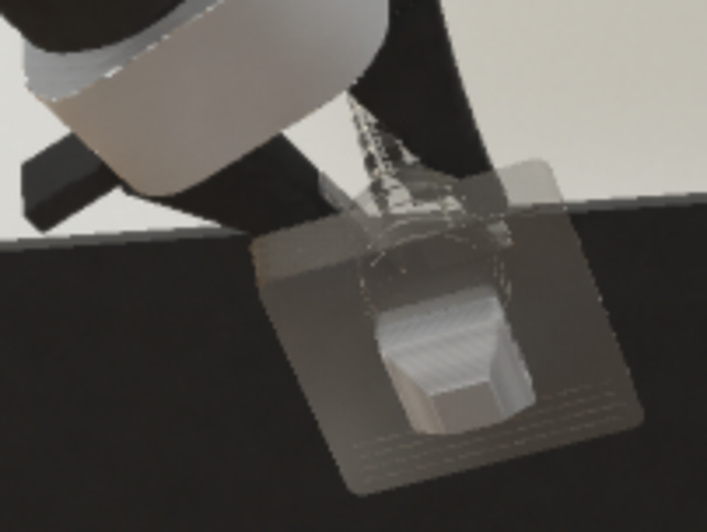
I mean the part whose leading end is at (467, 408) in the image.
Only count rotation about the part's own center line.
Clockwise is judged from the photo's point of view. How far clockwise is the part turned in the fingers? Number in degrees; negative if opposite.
19

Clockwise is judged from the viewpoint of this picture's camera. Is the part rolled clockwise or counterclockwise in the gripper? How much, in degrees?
19 degrees clockwise

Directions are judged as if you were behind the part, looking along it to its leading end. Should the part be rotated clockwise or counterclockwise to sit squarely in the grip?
Clockwise
